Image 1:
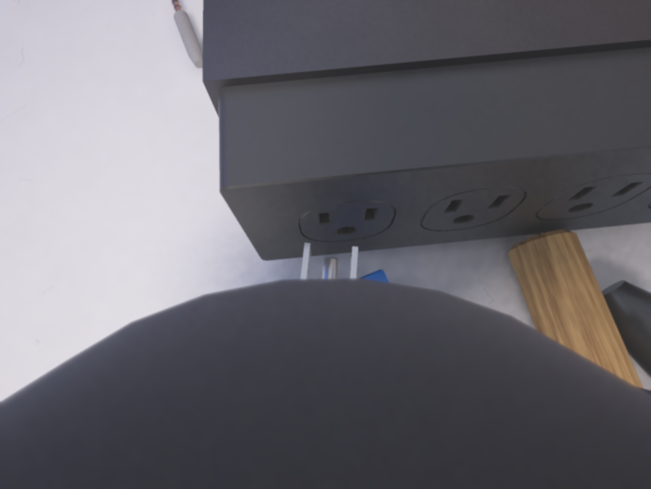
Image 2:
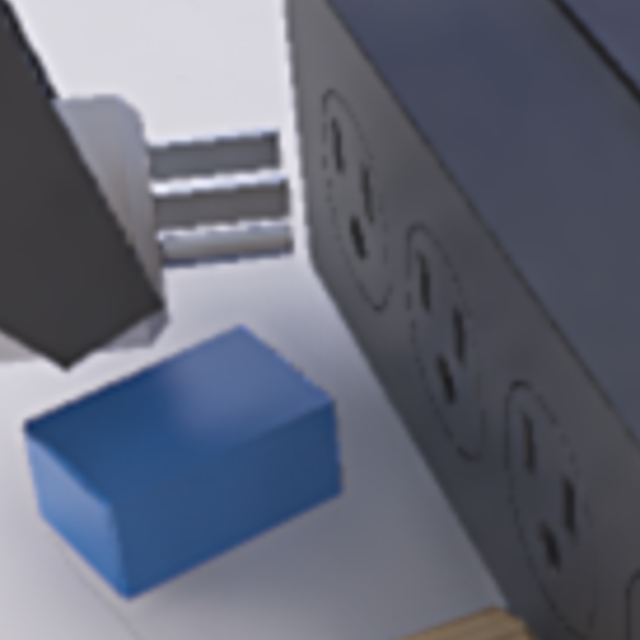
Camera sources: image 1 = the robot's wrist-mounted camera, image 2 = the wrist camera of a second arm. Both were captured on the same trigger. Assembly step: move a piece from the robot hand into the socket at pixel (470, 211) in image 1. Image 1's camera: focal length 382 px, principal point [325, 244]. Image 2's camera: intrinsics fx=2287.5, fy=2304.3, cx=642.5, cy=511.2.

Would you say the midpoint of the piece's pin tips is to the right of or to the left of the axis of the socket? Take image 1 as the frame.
left
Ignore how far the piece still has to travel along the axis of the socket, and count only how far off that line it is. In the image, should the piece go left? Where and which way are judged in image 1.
No
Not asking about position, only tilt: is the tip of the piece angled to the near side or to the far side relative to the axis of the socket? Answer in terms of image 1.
far side
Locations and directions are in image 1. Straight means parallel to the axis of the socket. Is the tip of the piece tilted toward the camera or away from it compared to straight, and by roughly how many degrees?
Away from the camera, 3°
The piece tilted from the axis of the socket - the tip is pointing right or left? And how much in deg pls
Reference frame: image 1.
10° right
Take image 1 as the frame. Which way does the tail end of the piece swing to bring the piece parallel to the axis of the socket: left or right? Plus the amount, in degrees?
10° right
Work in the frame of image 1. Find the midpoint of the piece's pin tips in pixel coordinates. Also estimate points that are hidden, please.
[331, 253]
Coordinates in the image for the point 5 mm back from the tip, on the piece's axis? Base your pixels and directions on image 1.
[330, 270]
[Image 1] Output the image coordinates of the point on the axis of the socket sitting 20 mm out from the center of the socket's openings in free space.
[486, 278]
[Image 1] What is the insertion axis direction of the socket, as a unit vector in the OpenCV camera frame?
[-0.10, -0.94, 0.32]
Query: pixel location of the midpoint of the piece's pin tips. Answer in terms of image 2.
[289, 203]
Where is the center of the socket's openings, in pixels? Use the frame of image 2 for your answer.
[443, 342]
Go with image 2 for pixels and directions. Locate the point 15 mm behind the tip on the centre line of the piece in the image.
[180, 215]
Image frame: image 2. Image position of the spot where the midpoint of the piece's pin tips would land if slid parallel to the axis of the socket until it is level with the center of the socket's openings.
[343, 191]
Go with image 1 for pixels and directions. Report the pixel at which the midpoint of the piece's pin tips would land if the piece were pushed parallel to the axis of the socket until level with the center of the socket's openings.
[328, 227]
